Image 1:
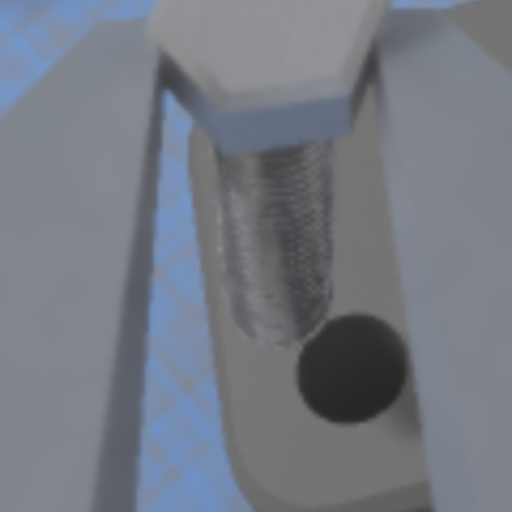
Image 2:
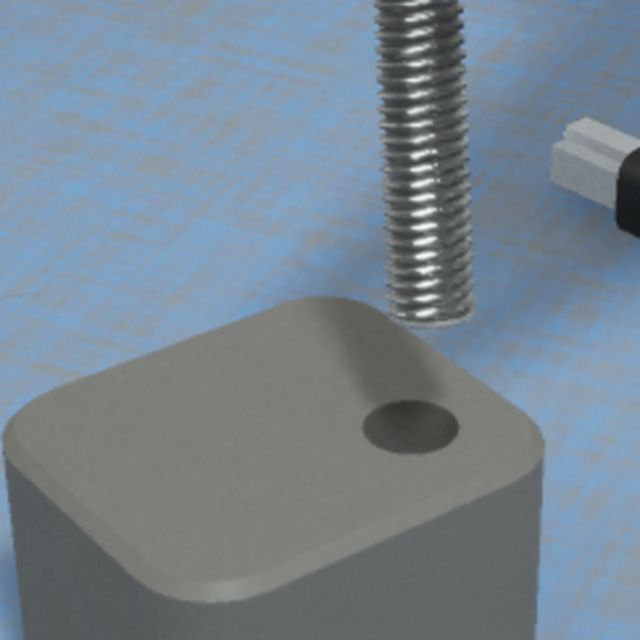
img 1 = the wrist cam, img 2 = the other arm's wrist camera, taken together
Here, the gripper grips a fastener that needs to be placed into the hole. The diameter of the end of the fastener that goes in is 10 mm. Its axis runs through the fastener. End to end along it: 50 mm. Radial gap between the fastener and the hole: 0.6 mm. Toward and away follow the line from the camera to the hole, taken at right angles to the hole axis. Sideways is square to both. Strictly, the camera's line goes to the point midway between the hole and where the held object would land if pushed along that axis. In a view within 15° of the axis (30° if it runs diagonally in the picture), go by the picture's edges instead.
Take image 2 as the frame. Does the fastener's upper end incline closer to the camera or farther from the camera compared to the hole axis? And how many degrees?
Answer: Farther, 15°

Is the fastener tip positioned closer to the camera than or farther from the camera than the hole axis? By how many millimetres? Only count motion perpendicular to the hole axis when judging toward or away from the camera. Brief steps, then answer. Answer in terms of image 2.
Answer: Image 2: tip at (431, 317), hole at (410, 427)
Image 1: tip at (278, 299), hole at (351, 367)
Let g be the gap along the axis, d the offset away from image 2's camera, and s the offset to the right in image 2
s ≈ 2.2 mm
In image 2 it looks 12.2 mm out along the axis: 0.83 g + 0.56 d = 12.2
In image 1 it looks 8.2 mm out along the axis: 0.49 g - 0.69 d - 0.53 s = 8.2
Solving: g = 16.1 mm, d = -2.1 mm
So: Closer, 2.1 mm

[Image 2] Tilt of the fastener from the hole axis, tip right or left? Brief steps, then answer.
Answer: Tip at (431, 317)
30 mm back along its center line: (420, 46)
If it were straight, that would be at (434, 68)
The difference has a component of 14.0 px left
At about 9.56 px/mm, that's 14.0 / 9.56 = 1.5 mm
Its upper end leans asin(1.5 / 30) = 3° that way, so its tip points right
So: Right

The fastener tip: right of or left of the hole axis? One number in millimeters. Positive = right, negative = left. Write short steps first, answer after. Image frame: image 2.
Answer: Tip at (431, 317), hole at (410, 427)
Gap along the axis ≈ 16.2 mm
Pushed straight in, it lands at (429, 438)
Its miss has a component of 19.2 px right
Scale that way ≈ 8.71 px/mm
Offset = 19.2 / 8.71 = 2.2 mm
So: 2.2
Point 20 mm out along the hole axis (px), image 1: (300, 265)
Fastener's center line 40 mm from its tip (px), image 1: (270, 71)
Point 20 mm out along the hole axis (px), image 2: (411, 276)
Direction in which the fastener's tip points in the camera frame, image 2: [0.04, 0.94, 0.35]
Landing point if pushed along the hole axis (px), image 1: (322, 380)
